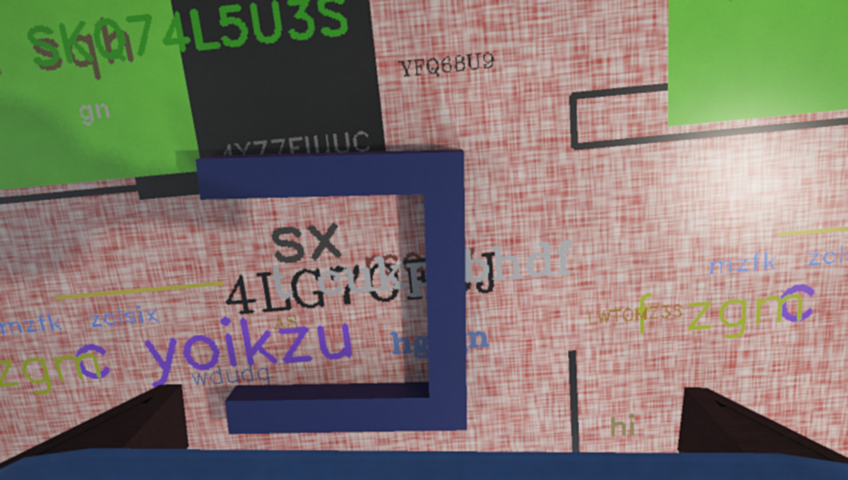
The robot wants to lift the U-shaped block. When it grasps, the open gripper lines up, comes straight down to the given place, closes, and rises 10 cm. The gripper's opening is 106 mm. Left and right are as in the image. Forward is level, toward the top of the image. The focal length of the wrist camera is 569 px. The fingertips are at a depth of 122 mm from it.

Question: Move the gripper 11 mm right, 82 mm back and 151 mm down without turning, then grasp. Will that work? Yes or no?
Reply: No

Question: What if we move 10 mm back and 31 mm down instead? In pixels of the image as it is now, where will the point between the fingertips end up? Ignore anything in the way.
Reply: (431, 390)

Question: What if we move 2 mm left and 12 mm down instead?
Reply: (421, 389)
